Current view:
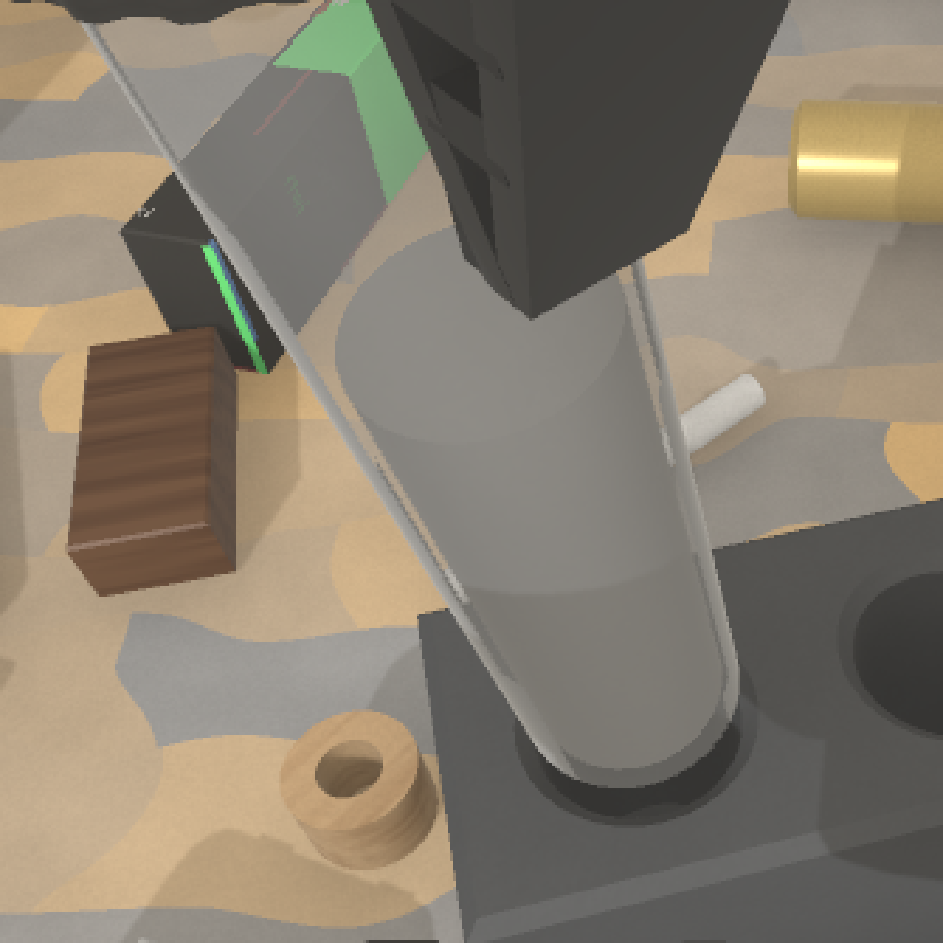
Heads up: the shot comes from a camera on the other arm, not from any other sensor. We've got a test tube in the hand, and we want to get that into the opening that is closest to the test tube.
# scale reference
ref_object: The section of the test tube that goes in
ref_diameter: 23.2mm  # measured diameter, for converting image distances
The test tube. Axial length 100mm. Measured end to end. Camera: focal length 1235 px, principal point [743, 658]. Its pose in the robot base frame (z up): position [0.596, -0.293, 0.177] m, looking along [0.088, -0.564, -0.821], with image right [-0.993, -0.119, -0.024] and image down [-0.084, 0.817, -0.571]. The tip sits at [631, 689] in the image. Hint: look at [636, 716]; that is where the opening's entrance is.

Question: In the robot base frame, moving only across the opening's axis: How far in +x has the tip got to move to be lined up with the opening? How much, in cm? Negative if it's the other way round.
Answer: 0.15
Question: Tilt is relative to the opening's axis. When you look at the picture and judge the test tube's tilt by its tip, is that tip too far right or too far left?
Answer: The tip is too far right.
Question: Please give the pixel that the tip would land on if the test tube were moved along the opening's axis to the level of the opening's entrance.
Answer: [642, 751]
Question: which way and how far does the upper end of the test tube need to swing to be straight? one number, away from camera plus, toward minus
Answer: +6.0°
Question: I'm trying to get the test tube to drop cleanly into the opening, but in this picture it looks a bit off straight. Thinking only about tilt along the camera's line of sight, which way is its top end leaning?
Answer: Toward the camera
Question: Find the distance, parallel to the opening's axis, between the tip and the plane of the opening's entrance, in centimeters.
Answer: 1.28 cm
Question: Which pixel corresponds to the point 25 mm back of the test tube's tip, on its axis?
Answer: [579, 564]
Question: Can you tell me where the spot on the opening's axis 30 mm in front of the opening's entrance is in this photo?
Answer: [607, 551]
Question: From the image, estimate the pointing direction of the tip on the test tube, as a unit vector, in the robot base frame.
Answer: [-0.07, -0.13, -0.99]
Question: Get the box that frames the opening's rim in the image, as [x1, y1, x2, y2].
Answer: [531, 632, 740, 809]
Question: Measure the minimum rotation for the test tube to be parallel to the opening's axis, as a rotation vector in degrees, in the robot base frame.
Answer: [8, -4, 0]
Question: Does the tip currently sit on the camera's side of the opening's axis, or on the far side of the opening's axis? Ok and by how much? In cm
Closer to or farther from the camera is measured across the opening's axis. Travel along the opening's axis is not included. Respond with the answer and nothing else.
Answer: 0.48 cm to the camera's side
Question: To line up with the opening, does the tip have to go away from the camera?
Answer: Yes
